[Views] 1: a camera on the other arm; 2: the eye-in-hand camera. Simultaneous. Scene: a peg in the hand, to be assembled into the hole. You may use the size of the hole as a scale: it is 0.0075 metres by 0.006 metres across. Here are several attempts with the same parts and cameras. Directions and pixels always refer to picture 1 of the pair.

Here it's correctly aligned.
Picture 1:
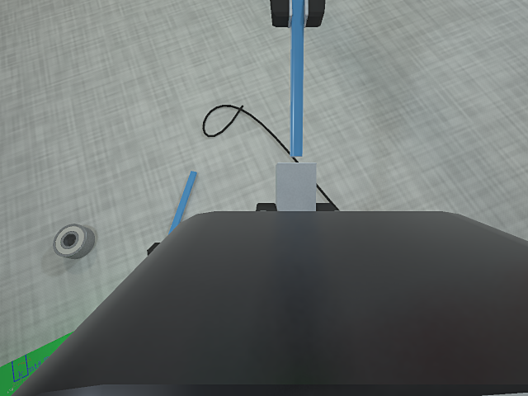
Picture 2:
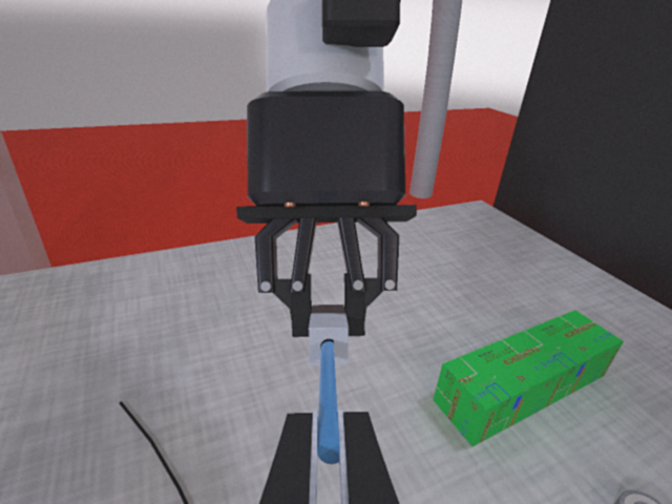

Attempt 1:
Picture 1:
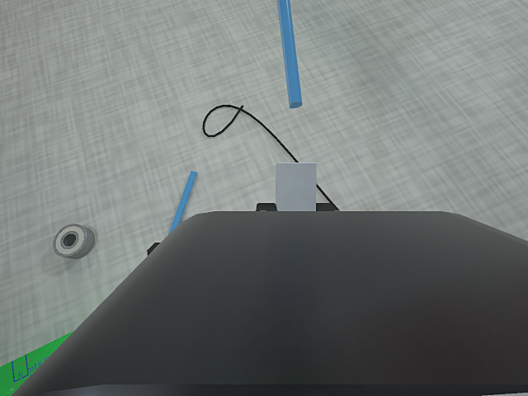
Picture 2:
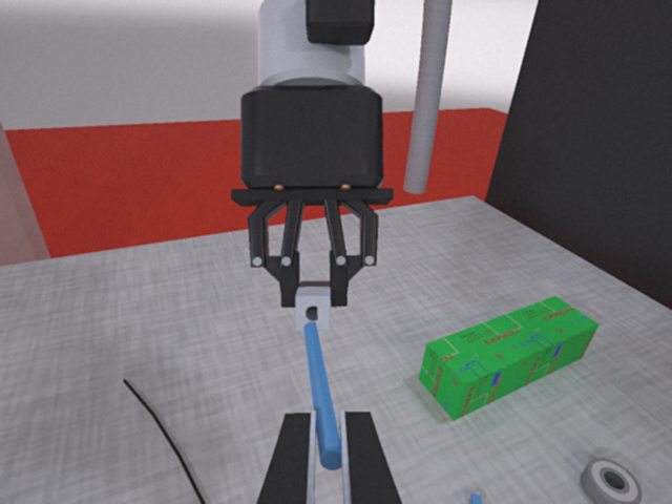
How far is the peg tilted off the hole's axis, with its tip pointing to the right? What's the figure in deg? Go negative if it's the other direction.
7
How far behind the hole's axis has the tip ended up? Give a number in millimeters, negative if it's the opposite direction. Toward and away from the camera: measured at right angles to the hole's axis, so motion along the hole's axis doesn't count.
0.1
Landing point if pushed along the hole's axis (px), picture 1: x=294, y=163

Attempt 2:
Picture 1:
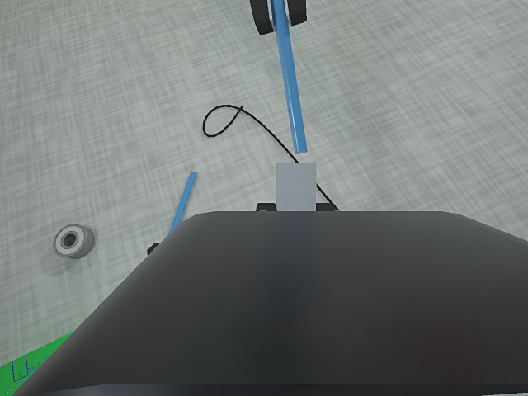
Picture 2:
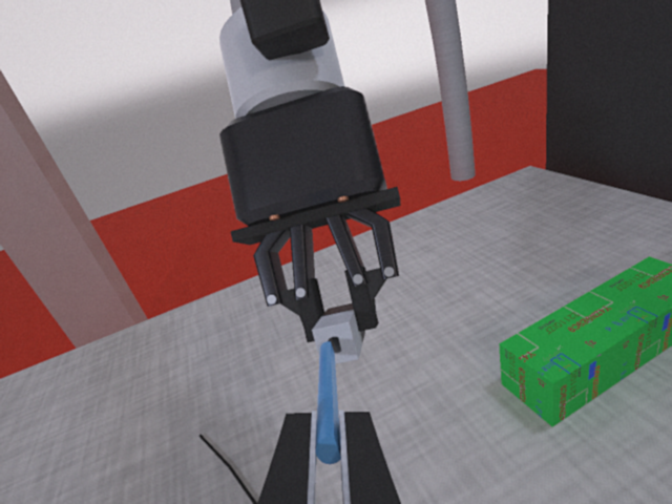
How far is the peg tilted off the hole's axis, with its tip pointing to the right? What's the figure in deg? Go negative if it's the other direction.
9
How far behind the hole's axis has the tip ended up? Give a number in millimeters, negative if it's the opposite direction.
0.3
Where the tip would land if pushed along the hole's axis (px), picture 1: x=299, y=163

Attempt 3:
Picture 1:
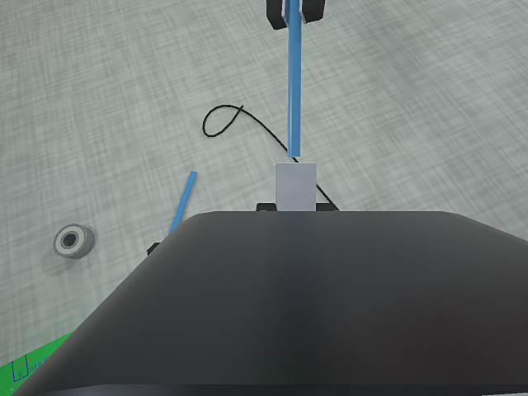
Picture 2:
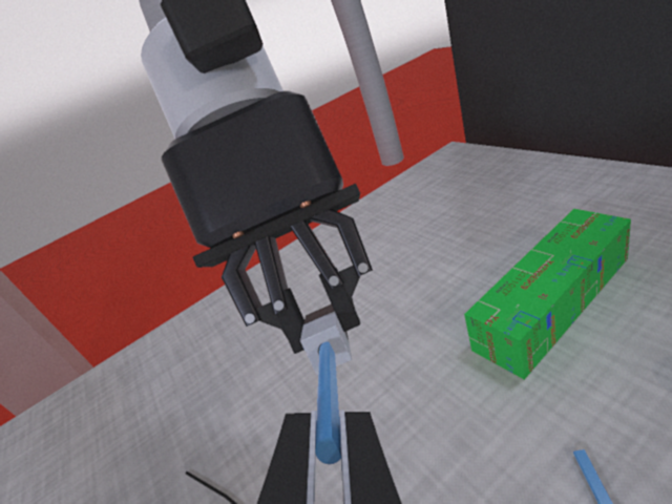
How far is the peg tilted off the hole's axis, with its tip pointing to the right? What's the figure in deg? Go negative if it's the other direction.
0
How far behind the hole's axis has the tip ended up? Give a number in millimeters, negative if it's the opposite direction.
-1.3
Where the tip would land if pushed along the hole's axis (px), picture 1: x=292, y=163

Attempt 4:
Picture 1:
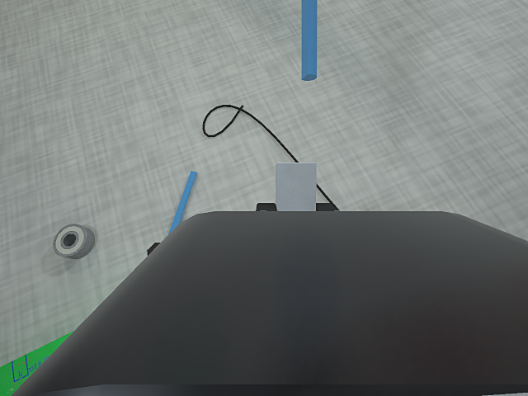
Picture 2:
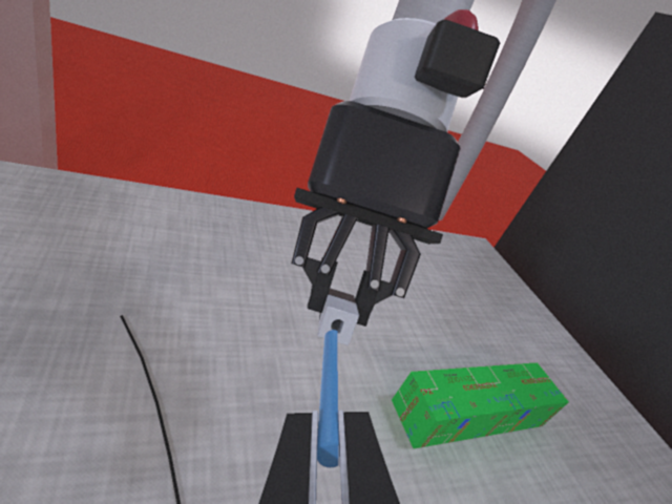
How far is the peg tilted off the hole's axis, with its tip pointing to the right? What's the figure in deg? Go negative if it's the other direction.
0
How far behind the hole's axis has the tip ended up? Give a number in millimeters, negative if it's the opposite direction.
-4.9
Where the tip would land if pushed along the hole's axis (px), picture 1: x=307, y=162

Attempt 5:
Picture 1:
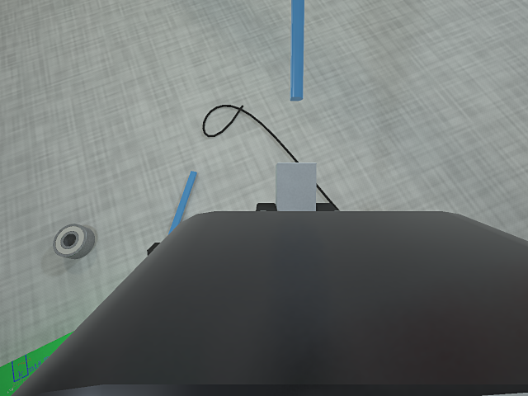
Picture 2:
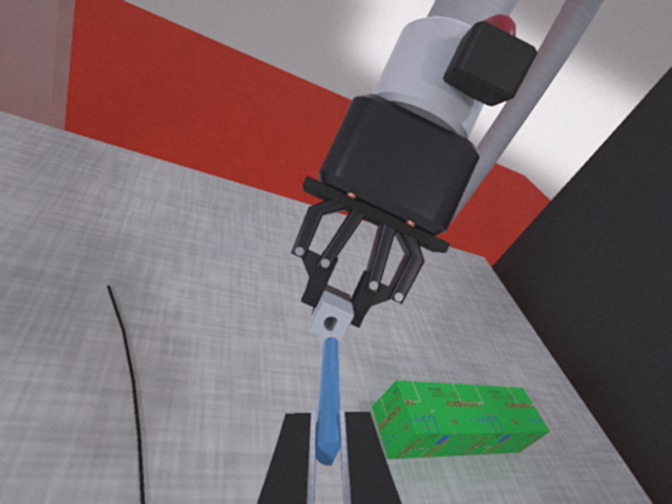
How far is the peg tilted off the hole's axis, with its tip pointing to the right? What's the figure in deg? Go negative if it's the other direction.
0
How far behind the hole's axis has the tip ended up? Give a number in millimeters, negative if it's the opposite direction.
0.0
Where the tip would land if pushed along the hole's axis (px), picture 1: x=294, y=163
